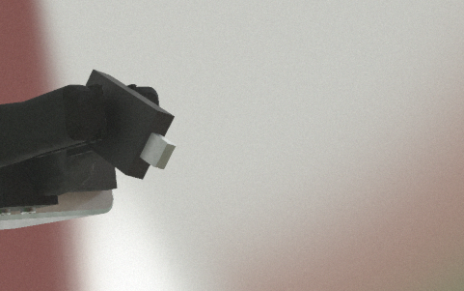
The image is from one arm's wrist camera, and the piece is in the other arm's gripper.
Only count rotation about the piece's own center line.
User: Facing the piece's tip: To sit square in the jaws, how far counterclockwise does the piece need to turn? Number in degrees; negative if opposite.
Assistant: 14
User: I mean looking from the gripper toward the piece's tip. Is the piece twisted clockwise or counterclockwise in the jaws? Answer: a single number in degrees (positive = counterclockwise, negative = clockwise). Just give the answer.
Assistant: 14
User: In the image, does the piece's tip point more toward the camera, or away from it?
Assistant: toward
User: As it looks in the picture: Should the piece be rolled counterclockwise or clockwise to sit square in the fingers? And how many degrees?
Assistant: counterclockwise, 14°
